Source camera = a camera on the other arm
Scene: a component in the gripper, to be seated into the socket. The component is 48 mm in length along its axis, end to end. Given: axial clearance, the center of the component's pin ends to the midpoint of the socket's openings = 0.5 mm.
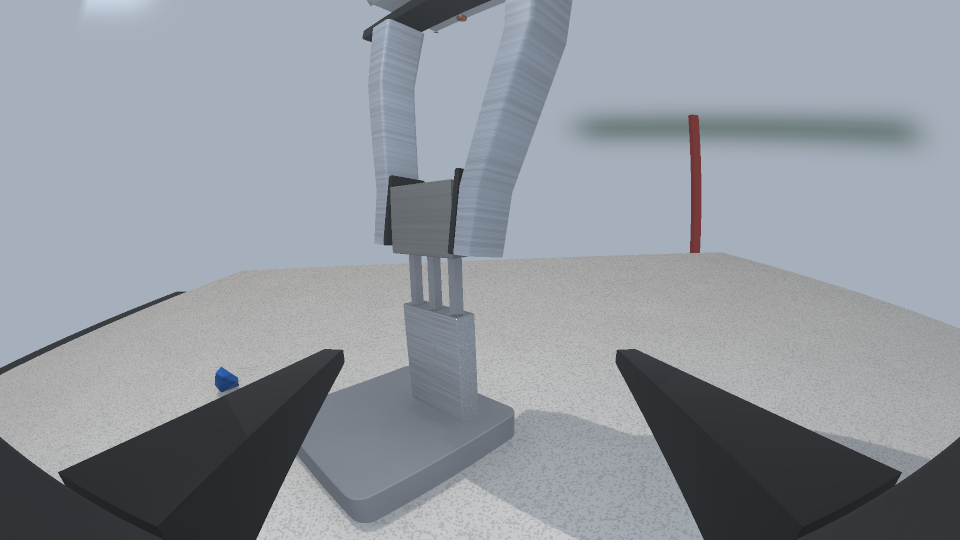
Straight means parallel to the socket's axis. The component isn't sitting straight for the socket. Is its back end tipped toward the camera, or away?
Away

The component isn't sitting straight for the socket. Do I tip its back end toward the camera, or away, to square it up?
Toward

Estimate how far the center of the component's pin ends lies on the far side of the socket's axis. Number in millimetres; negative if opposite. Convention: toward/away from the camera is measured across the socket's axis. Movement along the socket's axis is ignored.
-1.2

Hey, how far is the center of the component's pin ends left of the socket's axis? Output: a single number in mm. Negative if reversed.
0.2

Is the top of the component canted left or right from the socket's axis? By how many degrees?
Right, 1°
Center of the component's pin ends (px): [436, 307]
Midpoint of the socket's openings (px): [436, 308]
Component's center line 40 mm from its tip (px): [431, 205]
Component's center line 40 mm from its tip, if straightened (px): [430, 205]
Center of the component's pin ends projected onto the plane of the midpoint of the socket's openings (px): [436, 309]
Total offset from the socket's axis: 1.2 mm
